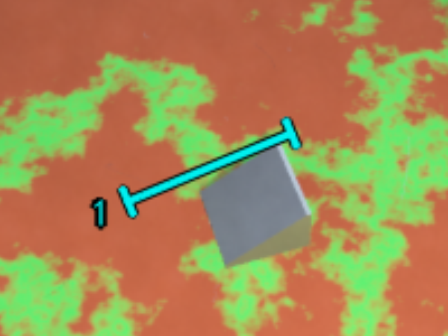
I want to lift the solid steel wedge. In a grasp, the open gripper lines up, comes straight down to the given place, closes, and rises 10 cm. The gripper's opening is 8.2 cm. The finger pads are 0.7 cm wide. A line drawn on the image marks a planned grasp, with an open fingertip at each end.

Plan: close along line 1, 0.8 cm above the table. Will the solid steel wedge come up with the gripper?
No
